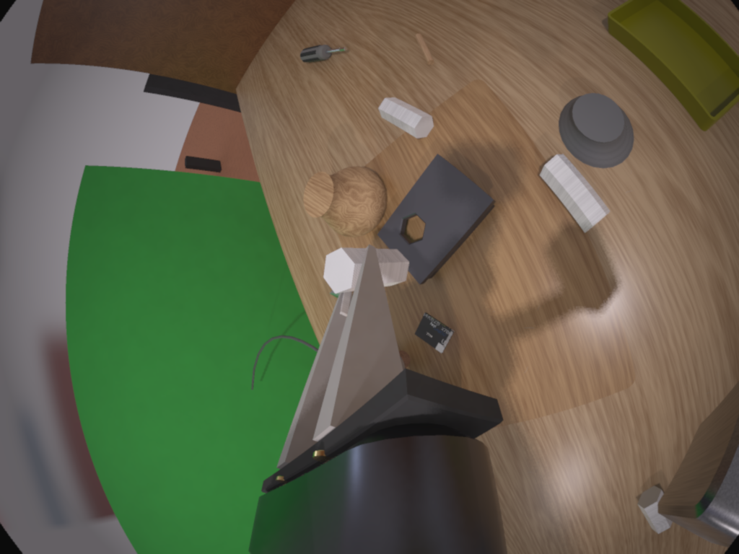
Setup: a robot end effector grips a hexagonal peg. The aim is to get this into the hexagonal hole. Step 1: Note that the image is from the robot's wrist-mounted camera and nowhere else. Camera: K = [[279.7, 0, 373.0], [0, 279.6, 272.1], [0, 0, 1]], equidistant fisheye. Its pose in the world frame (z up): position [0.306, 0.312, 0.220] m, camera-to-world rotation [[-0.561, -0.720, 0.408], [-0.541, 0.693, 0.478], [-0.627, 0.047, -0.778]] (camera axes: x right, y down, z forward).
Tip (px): (394, 267)
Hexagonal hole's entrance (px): (411, 228)
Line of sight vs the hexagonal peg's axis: 35°
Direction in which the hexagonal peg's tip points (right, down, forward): [0.63, -0.05, 0.78]
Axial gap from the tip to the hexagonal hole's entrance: 44.7 mm
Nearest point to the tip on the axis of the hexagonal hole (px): (379, 223)
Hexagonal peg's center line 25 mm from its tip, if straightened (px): (370, 269)
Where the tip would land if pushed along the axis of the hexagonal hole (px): (425, 265)

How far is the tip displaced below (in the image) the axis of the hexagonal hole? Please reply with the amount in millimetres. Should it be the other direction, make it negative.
+29.8

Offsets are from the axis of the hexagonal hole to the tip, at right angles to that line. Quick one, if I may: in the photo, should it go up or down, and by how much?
Up, 29.8 mm

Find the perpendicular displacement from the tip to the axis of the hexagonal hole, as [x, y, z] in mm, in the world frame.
[30.6, -13.1, 0.0]

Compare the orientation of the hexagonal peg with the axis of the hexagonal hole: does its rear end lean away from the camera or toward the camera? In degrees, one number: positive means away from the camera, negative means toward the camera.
0

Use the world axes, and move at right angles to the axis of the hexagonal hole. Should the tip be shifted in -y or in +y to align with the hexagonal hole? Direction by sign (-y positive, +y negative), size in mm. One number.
+13.1

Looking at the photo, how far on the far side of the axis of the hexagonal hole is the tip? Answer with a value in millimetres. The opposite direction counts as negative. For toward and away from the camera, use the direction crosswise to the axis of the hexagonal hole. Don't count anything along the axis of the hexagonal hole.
-14.8

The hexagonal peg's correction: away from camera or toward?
Away from the camera.

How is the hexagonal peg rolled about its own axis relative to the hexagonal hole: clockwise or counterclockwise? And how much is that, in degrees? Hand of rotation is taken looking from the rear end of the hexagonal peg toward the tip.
3° counterclockwise

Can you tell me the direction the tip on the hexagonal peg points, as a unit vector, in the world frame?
[0.00, 0.00, -1.00]
